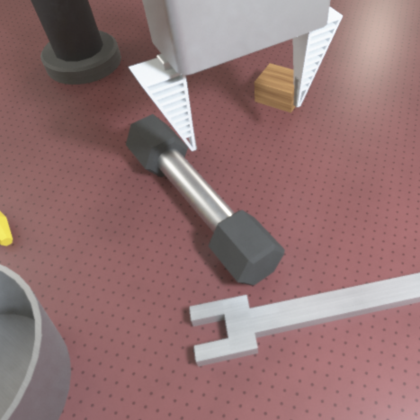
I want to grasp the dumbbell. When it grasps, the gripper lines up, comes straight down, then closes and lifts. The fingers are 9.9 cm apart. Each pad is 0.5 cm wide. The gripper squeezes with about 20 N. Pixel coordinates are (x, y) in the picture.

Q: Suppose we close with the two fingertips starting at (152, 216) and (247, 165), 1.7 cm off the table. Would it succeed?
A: Yes
